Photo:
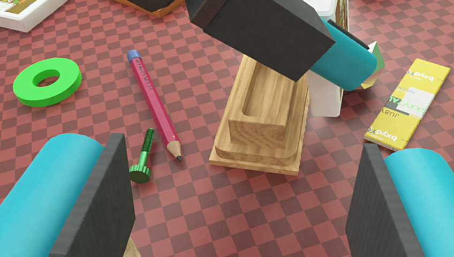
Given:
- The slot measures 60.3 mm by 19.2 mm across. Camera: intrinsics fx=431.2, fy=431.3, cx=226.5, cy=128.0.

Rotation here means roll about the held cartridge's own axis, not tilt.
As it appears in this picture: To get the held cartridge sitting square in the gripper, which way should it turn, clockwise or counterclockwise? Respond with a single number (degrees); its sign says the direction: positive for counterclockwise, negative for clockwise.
27
